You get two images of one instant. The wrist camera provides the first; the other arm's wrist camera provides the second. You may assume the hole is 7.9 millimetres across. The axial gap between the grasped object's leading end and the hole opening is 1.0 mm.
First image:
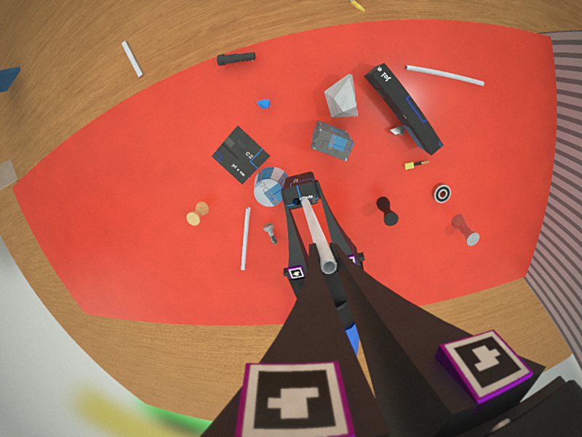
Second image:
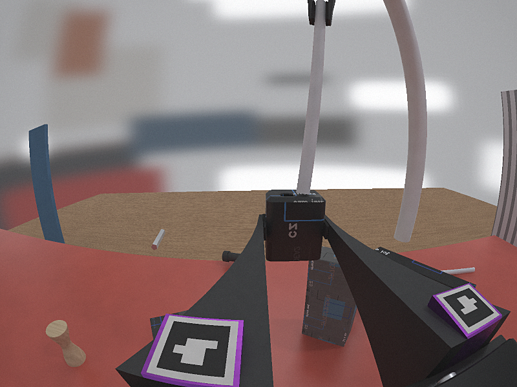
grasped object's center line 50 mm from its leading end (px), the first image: (310, 215)
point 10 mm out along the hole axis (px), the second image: (287, 176)
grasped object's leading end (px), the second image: (302, 193)
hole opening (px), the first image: (296, 201)
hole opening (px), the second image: (287, 194)
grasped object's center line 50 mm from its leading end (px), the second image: (313, 107)
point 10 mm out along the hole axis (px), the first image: (296, 206)
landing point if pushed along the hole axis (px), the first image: (305, 201)
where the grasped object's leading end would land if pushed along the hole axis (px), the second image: (302, 195)
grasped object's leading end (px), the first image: (305, 202)

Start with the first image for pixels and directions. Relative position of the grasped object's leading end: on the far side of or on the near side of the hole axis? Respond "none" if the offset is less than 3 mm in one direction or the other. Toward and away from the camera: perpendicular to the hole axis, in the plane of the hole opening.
none

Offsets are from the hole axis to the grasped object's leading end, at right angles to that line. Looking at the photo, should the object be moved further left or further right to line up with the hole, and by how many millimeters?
Further left, 8.5 mm

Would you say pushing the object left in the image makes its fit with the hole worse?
No

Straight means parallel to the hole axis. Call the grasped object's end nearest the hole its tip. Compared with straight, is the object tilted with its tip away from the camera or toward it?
It's tilted with its tip away from the camera.

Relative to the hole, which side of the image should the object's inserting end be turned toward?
Right
